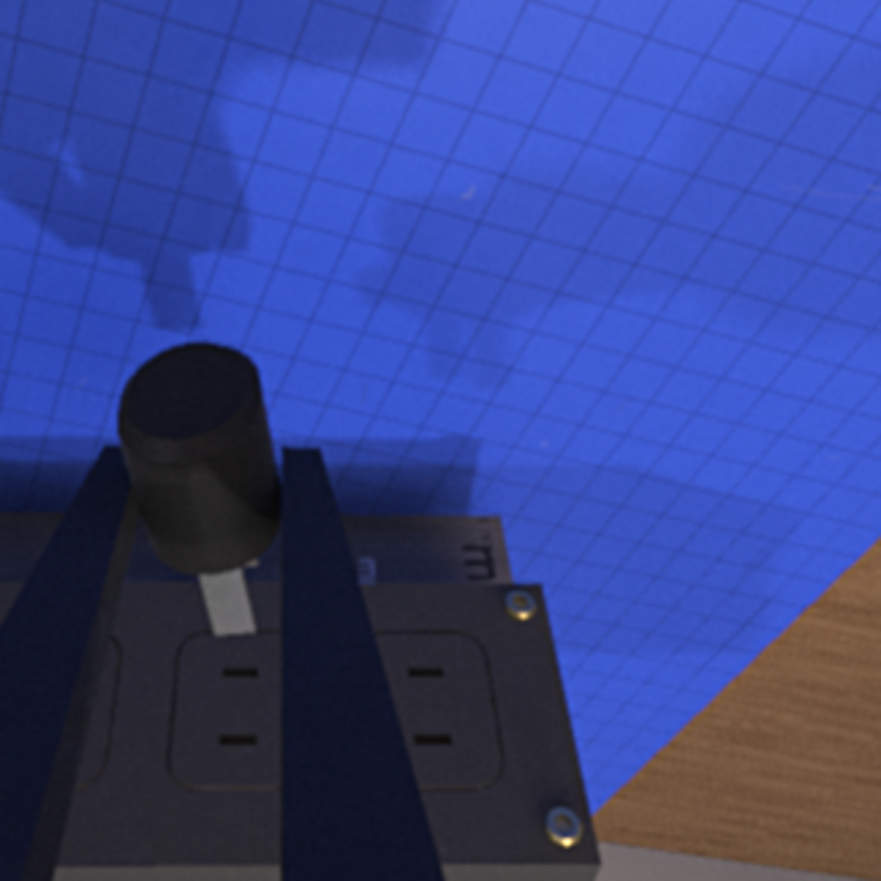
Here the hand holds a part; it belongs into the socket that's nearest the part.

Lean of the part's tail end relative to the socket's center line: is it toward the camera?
No
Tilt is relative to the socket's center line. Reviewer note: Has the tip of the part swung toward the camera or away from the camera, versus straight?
The tip has swung 4° toward the camera.
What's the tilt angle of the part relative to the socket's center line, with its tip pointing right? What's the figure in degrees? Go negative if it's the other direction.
8
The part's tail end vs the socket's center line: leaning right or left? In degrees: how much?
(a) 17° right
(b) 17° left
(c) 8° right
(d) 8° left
d
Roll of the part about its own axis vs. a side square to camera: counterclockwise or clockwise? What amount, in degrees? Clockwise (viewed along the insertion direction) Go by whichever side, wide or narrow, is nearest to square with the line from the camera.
14° clockwise
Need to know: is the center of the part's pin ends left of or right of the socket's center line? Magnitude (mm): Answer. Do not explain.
0.0 mm
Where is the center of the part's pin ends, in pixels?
x=237, y=596
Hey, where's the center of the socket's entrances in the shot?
x=239, y=705
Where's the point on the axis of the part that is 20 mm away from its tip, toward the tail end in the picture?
x=217, y=513
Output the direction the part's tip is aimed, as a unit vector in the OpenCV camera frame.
[0.11, 0.82, 0.55]
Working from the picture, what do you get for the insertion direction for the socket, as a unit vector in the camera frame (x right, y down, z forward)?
[-0.04, 0.80, 0.60]
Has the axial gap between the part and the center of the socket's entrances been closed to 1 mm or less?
No
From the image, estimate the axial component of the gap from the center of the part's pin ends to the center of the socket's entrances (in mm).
32.8
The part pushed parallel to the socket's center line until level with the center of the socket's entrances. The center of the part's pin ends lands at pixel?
x=239, y=704
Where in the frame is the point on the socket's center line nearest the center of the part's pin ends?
x=237, y=597
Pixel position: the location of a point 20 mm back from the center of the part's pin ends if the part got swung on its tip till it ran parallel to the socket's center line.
x=236, y=518
